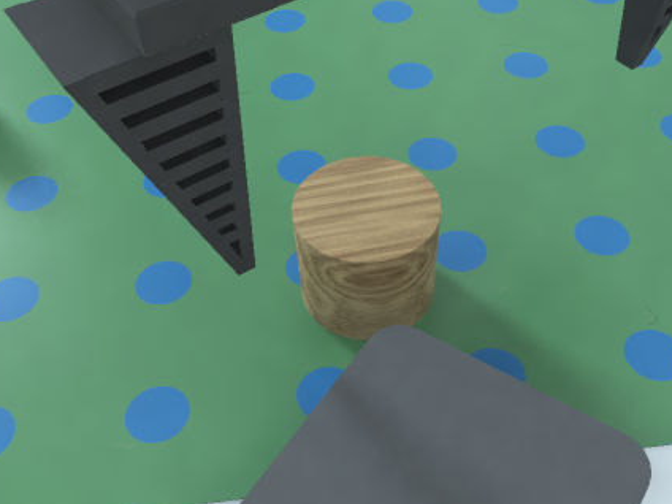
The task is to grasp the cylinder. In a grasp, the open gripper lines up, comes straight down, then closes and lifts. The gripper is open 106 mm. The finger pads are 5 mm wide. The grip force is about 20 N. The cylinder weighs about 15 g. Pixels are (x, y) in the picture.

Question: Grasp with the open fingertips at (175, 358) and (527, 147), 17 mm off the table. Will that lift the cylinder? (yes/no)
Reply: yes
